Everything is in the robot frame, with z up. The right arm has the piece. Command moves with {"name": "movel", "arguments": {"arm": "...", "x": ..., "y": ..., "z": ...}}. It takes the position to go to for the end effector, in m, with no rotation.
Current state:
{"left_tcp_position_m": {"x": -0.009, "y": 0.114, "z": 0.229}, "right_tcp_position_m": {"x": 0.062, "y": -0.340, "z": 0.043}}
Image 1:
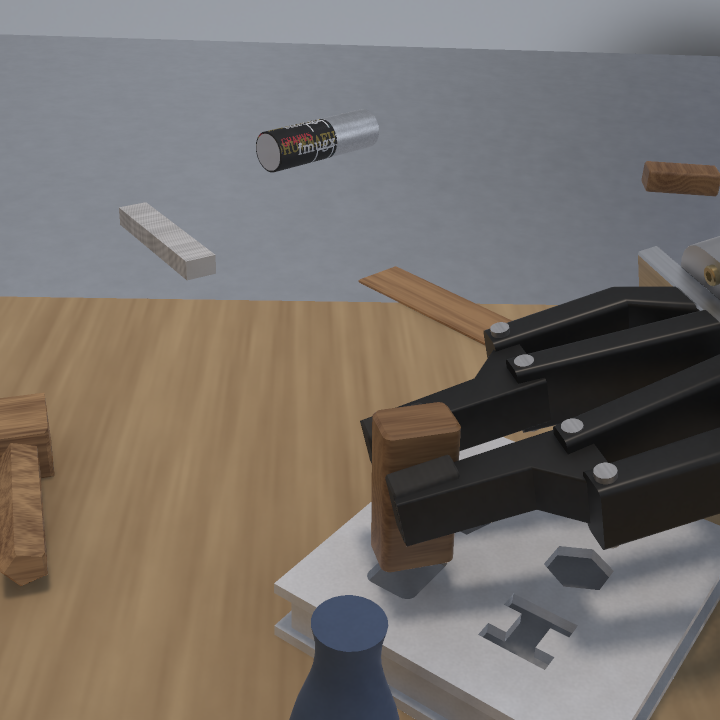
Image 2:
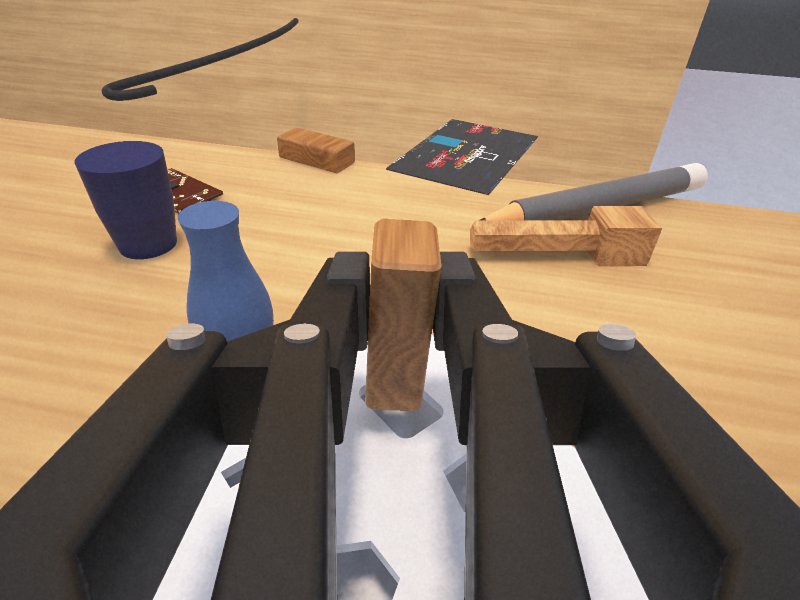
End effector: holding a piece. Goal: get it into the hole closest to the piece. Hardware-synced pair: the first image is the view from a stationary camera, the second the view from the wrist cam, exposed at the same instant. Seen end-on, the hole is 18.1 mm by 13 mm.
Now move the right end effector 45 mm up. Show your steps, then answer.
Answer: Now at {"x": 0.062, "y": -0.340, "z": 0.043}
Move by {"x": 0.000, "y": 0.000, "z": 0.045}
x: 0.062 + 0.000 = 0.062
y: -0.340 + 0.000 = -0.340
z: 0.043 + 0.045 = 0.088
=> {"name": "movel", "arguments": {"arm": "right", "x": 0.062, "y": -0.340, "z": 0.088}}
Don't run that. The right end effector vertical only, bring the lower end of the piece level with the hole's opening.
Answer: {"name": "movel", "arguments": {"arm": "right", "x": 0.062, "y": -0.340, "z": 0.037}}
